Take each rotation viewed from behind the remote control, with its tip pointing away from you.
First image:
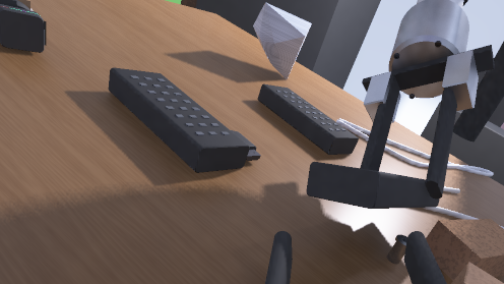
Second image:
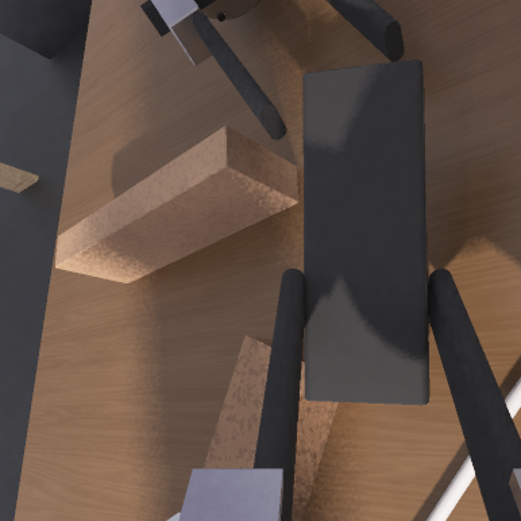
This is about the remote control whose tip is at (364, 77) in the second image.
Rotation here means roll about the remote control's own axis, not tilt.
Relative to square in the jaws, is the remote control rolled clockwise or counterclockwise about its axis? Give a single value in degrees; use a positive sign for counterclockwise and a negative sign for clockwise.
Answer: 13
